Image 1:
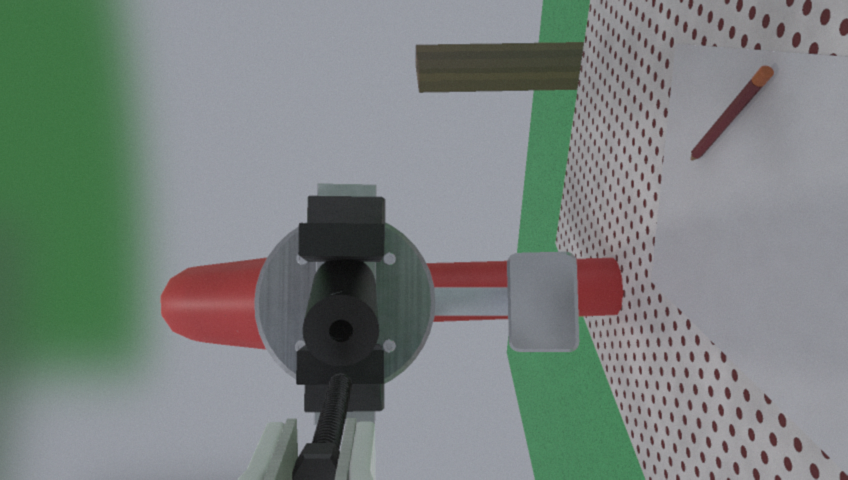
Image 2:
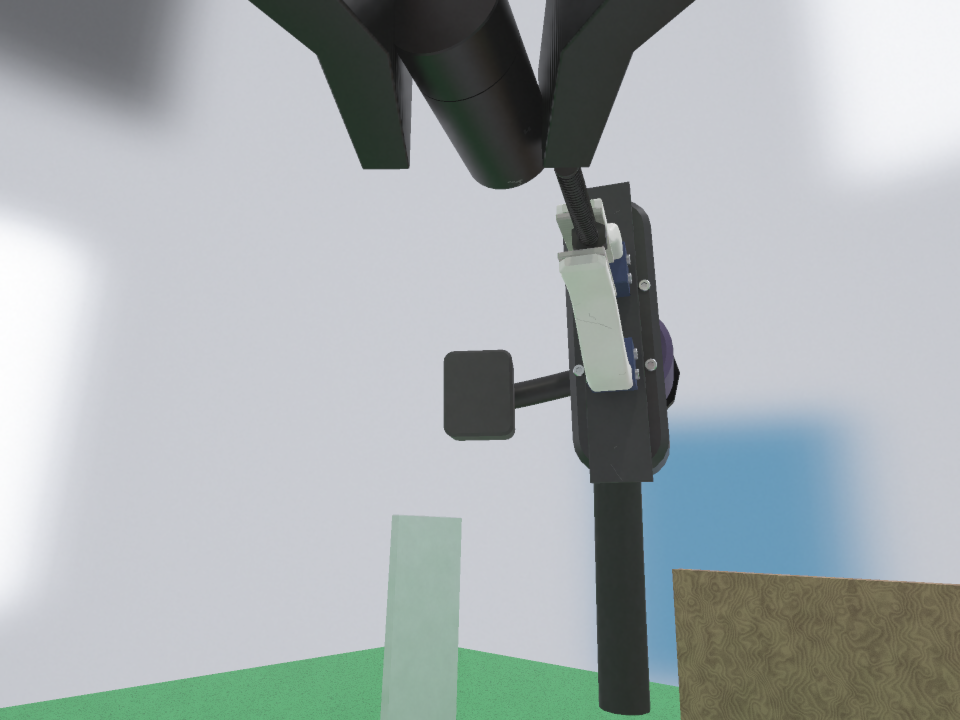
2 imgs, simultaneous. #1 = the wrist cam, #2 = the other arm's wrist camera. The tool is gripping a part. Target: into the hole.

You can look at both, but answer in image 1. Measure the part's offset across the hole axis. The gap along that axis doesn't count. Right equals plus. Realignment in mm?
-0.9 mm

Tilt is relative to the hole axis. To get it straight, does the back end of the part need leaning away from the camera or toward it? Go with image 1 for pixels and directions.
Away from the camera

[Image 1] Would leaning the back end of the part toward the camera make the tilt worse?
Yes

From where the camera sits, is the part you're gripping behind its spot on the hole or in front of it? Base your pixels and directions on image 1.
Behind

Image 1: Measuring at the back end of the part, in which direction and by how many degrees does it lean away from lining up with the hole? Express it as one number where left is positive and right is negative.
+4.4°

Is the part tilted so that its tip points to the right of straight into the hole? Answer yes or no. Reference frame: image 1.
yes

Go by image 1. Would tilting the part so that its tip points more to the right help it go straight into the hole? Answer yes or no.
no
